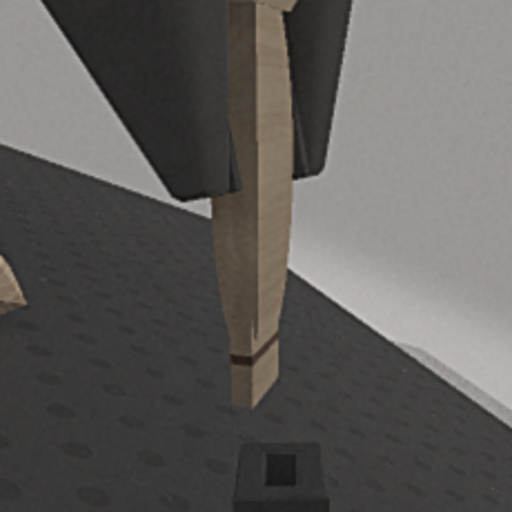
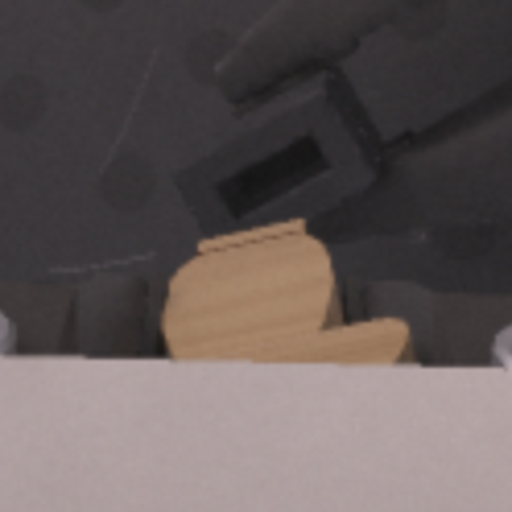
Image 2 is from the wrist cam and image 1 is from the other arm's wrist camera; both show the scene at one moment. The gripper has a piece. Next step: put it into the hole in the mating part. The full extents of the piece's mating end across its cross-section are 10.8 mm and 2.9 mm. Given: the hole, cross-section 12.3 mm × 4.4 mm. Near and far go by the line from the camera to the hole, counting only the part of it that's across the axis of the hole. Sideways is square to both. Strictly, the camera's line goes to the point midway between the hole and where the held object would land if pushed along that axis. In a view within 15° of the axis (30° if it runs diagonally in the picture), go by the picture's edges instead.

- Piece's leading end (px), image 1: (255, 391)
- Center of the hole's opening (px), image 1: (280, 466)
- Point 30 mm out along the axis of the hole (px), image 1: (277, 244)
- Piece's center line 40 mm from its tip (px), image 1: (253, 69)
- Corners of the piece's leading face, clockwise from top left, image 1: (258, 376), (276, 378), (252, 408), (233, 405)
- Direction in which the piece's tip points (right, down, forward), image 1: [-0.01, 0.90, 0.43]
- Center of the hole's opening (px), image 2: (272, 178)
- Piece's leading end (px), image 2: (254, 243)
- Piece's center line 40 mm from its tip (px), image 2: (255, 357)
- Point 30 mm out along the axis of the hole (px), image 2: (235, 263)
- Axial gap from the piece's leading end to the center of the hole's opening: 10.0 mm
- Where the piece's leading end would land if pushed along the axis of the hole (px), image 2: (265, 216)
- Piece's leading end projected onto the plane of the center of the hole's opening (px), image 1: (257, 459)
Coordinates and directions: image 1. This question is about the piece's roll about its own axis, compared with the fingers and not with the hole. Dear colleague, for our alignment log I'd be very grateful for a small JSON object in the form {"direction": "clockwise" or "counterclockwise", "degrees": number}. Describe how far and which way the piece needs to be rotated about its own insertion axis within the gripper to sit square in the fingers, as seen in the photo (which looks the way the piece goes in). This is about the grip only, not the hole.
{"direction": "clockwise", "degrees": 14}
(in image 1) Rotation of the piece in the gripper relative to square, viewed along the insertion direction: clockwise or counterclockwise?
Counterclockwise
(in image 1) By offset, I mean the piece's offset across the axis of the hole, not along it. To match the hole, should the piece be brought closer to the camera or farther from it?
Closer
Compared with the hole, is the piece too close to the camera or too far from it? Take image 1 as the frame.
Too far
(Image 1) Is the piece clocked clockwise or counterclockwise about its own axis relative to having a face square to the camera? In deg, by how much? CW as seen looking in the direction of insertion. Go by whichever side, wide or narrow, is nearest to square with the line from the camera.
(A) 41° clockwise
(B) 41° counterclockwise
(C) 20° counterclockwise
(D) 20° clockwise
D
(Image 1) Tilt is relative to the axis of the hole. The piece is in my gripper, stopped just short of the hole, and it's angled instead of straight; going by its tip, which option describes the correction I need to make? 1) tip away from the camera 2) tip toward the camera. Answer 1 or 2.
2
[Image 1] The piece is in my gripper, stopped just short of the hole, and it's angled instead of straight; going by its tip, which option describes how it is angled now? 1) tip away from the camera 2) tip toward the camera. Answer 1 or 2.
1
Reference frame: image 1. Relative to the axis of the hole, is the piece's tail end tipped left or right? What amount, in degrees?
Right, 1°
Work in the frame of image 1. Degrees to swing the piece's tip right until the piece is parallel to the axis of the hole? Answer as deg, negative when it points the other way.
1
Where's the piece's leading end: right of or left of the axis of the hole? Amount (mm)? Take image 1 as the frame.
Left, 3.3 mm
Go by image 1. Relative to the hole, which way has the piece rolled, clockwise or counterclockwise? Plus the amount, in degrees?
Clockwise, 18°
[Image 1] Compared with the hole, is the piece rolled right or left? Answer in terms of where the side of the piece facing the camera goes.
Left
